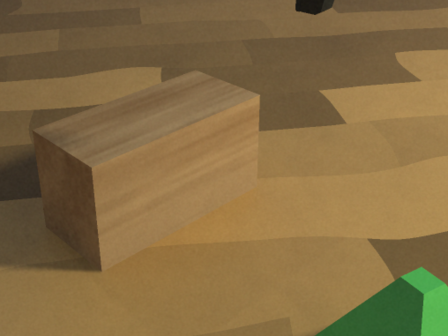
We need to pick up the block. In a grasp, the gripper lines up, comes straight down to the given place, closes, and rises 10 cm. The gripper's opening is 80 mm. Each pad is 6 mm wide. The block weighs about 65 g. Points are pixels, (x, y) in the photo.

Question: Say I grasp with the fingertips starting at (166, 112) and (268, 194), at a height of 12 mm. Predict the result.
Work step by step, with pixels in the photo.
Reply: Way in: clear.
The fingers overlap it by 29 mm from their tips.
Width at the pads: 36 mm
Once gripped, the pads press on it about 10° from head-on.
Weight: about 65 g
Center of mass: (153, 160), 33 mm horizontally from the middle of where it's gripped
The pads can hold that.
Answer: It's held firmly, and lifts cleanly.
